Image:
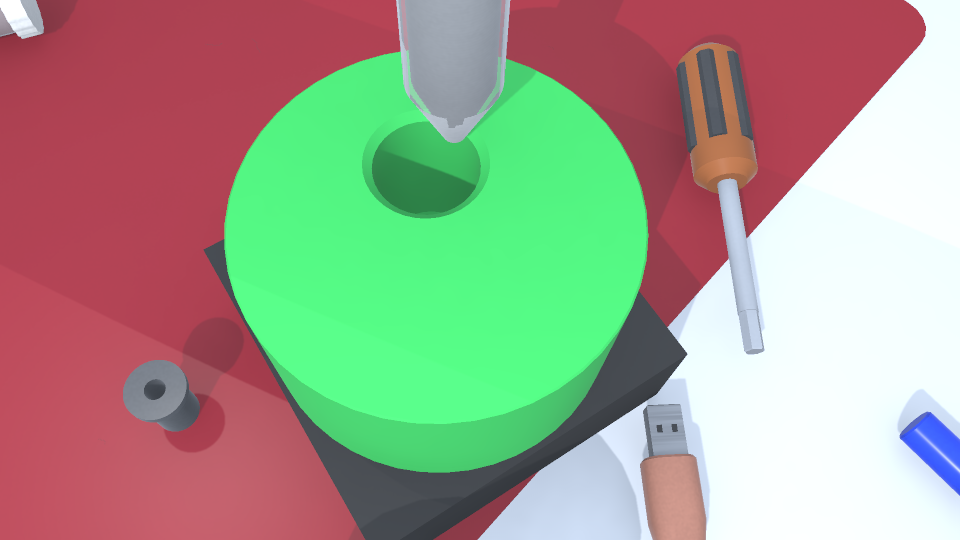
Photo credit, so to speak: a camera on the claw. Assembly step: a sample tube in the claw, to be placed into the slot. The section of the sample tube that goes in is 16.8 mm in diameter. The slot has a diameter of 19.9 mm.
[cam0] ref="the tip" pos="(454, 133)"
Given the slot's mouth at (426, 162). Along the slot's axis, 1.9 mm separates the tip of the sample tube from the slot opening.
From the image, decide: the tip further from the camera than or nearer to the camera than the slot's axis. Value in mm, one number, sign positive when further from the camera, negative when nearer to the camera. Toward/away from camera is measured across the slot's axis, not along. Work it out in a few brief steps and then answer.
Tip at (454, 133), slot at (426, 162)
Gap along the axis ≈ 1.9 mm
Pushed straight in, it lands at (454, 139)
Its miss has a component of 22.1 px further from the camera
Scale that way ≈ 4.66 px/mm
Offset = 22.1 / 4.66 = 4.7 mm
Answer: 4.7

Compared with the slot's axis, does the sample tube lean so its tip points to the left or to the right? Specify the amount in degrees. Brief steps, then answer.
Tip at (454, 133)
30 mm back along its center line: (453, 12)
If it were straight, that would be at (454, 19)
The difference has a component of 0.9 px to the left
At about 6.69 px/mm, that's 0.9 / 6.69 = 0.1 mm
Its top leans asin(0.1 / 30) = 0° that way
Answer: 0°

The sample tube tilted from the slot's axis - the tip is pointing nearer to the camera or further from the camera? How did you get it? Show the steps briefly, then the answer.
If it were straight, the sample tube would be seen about 34° from end-on
It's seen about 37° from end-on
Its top leans 37 - 34 = 3° further from the camera, so its tip points nearer to the camera
Answer: Nearer
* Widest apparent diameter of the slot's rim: 110 px
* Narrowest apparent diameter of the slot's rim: 93 px
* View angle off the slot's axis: 32°
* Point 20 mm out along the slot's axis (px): (422, 95)
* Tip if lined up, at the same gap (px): (425, 156)
